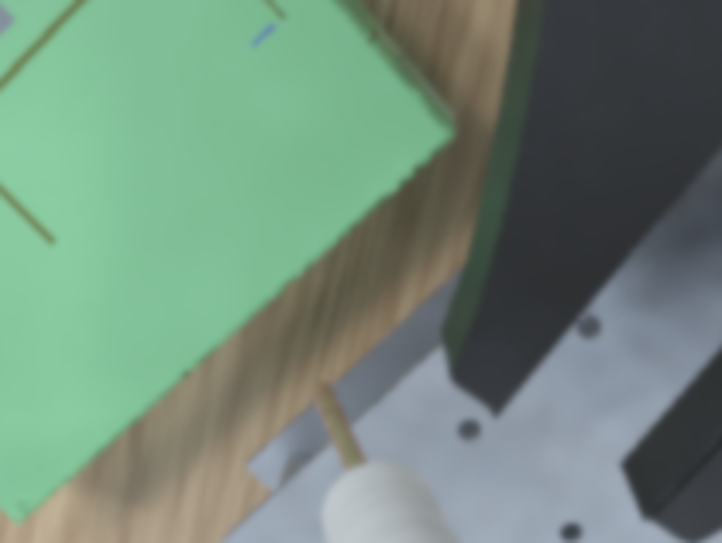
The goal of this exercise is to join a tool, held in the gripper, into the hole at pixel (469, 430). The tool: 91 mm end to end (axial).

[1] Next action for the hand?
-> Swing the tool's tail end 14° left, pivoting on its leading end. Move the tool 18 mm right and 5 mm away from the camera. Then slide it straight in.
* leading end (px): [318, 381]
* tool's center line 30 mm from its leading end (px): [367, 490]
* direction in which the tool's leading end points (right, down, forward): [-0.21, -0.44, 0.87]
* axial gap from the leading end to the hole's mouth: 3 mm
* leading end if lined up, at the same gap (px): [469, 440]
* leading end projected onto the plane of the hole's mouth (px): [320, 372]
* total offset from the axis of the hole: 19 mm
